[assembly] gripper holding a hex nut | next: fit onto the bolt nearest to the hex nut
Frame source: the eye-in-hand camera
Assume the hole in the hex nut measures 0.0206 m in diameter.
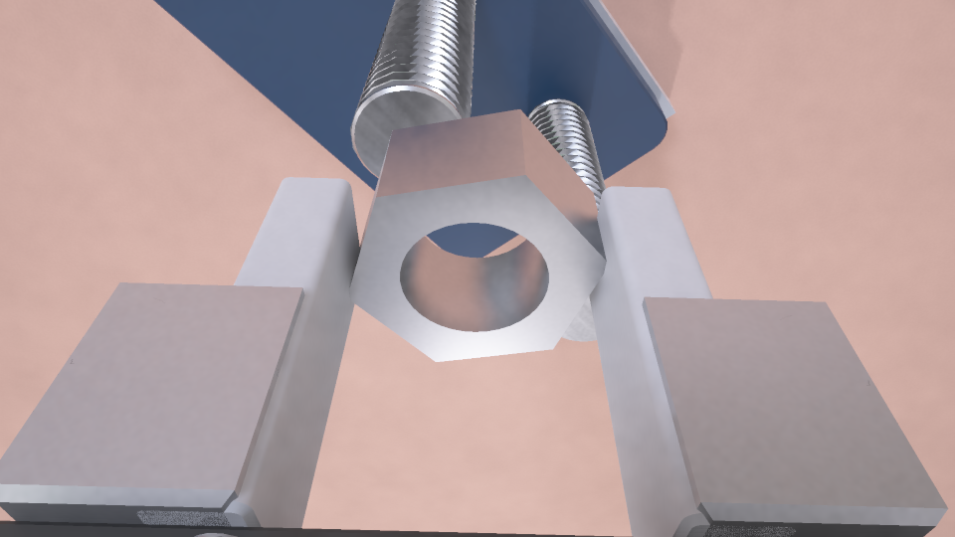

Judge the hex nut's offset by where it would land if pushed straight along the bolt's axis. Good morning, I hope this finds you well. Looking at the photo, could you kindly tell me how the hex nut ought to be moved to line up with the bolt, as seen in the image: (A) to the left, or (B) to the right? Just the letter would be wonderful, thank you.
A

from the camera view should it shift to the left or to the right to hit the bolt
to the left

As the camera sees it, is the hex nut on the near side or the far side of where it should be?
the far side

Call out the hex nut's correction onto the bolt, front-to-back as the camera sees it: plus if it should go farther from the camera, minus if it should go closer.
-5 mm

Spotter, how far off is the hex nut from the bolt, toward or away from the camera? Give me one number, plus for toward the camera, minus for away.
-5 mm
